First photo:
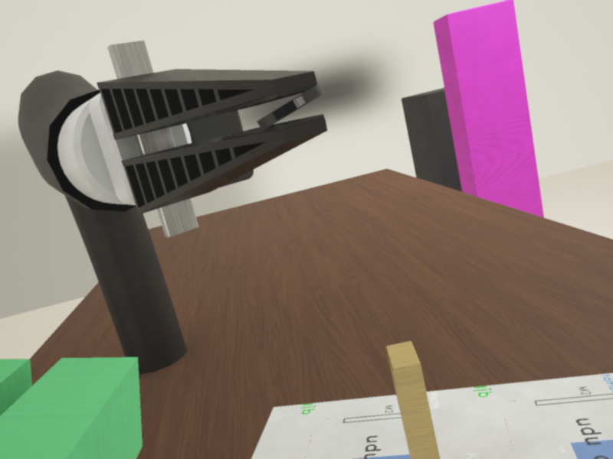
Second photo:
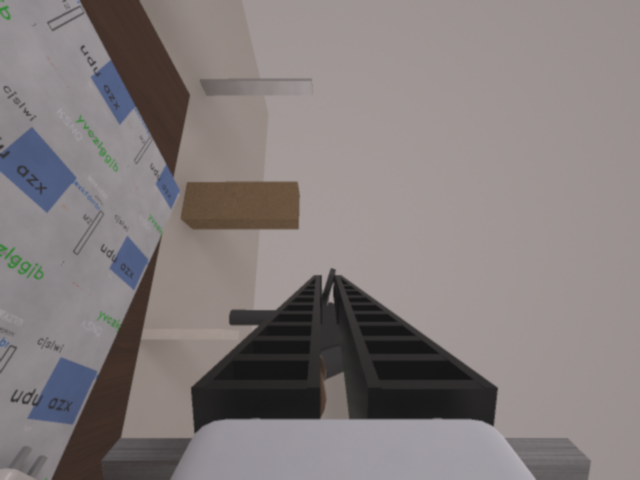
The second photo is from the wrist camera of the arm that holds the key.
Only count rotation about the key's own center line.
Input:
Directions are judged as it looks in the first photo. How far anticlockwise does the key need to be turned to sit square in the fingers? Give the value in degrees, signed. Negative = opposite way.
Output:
-17
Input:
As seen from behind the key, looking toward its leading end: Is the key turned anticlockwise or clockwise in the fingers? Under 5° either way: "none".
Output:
Clockwise
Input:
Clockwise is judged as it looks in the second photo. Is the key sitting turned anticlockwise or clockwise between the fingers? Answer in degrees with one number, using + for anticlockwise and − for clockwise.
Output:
-17
